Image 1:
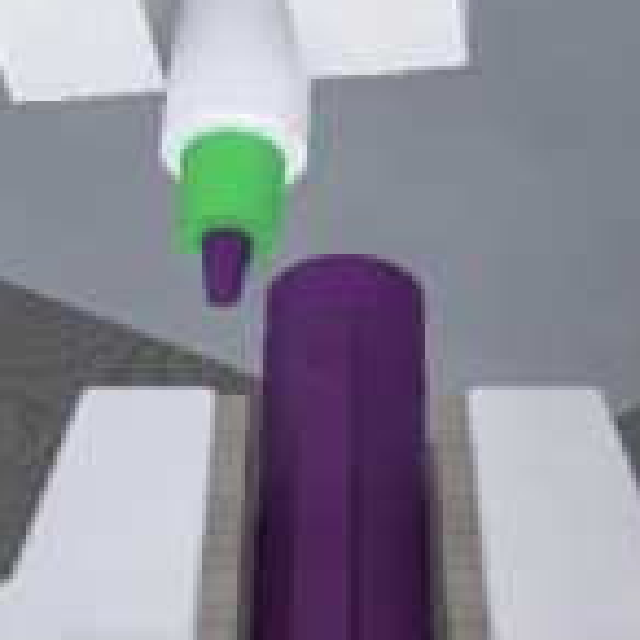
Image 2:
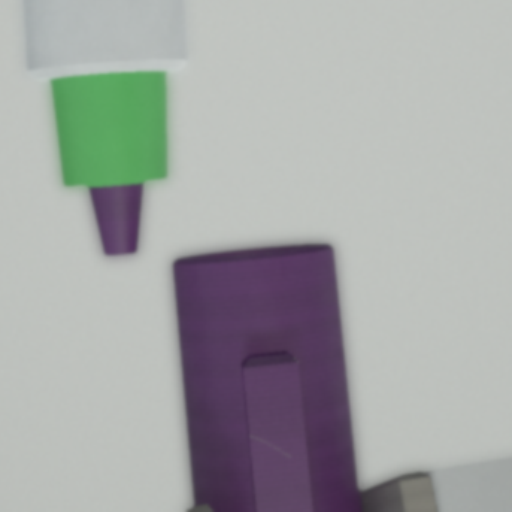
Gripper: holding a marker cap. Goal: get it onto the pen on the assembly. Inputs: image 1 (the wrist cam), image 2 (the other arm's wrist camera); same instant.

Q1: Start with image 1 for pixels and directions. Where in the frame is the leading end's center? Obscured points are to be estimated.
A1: [345, 297]

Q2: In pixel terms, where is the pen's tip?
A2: [222, 299]

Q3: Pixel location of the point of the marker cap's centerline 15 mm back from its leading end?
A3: [343, 488]

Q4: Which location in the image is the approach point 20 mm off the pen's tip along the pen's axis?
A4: [202, 565]

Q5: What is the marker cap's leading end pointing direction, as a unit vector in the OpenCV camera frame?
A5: [0.01, -0.74, 0.67]

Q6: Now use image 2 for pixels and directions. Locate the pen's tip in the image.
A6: [121, 255]

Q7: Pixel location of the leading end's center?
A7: [252, 250]

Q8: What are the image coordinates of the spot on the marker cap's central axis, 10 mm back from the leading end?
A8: [266, 399]

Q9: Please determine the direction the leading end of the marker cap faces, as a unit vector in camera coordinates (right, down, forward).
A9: [-0.10, -0.99, 0.10]

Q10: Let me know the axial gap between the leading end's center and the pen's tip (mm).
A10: 0.4

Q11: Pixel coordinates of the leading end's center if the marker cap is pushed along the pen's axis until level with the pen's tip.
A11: [252, 244]

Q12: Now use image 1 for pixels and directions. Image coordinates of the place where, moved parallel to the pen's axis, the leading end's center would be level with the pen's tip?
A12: [345, 292]

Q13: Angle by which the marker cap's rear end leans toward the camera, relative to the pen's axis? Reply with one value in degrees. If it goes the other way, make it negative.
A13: 2.8

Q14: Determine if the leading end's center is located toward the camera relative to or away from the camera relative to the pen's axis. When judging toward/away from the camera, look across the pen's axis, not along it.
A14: Toward

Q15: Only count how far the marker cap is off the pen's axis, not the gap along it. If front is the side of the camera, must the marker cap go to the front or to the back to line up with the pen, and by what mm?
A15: To the back, 1.7 mm.

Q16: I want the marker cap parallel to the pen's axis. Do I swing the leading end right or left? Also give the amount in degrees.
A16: 0.6° right
